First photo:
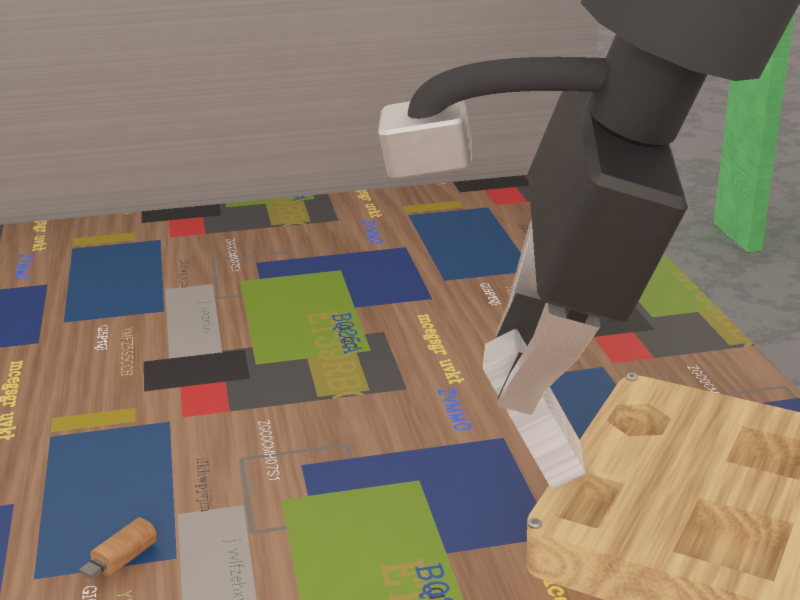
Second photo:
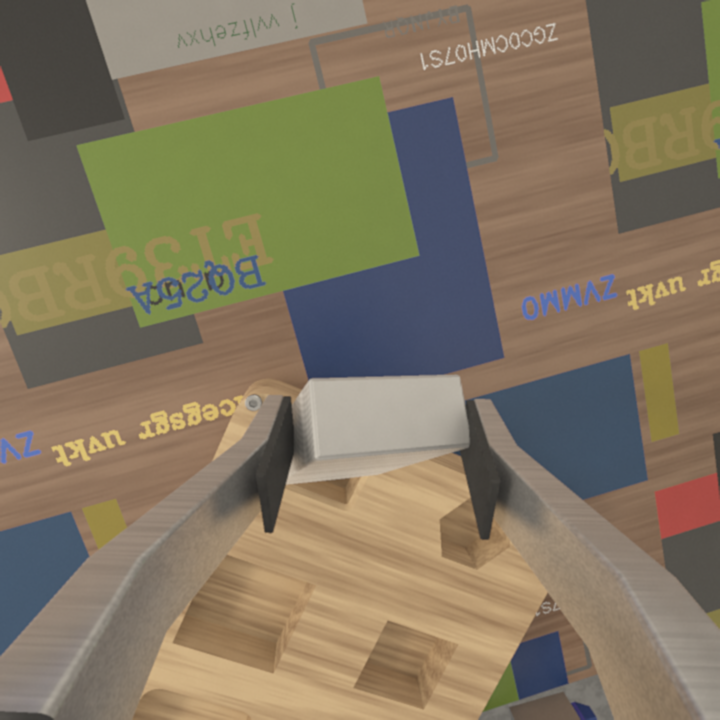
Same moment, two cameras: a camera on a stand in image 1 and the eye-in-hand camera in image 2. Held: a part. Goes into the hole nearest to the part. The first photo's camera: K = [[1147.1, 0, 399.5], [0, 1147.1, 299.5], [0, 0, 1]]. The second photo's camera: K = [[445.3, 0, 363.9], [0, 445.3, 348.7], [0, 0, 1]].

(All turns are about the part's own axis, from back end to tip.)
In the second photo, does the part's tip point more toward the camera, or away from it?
away
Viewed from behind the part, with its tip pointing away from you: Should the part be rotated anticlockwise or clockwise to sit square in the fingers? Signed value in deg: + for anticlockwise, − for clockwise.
-9
